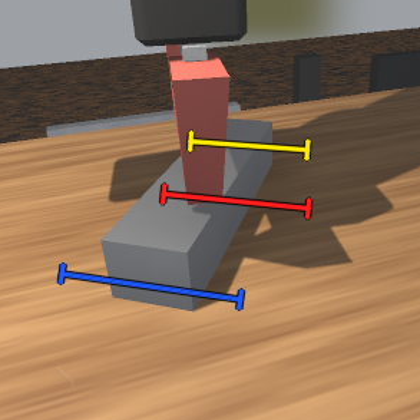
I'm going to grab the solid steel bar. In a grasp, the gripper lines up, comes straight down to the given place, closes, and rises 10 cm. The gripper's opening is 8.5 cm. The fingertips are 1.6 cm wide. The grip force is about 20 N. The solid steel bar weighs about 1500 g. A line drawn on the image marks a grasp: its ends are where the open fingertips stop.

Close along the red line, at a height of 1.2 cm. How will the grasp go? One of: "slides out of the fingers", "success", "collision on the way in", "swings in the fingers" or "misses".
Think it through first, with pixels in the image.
Open fingertips: (163, 194) and (308, 208)
Way in: clear.
The fingers overlap it by 2.0 cm from their tips.
Width at the pads: 3.9 cm
Once gripped, the pads press on it head-on.
Weight: about 1500 g
Center of mass: (207, 192), 0.1 cm horizontally from the middle of where it's gripped
The pads can hold that.
Answer: success
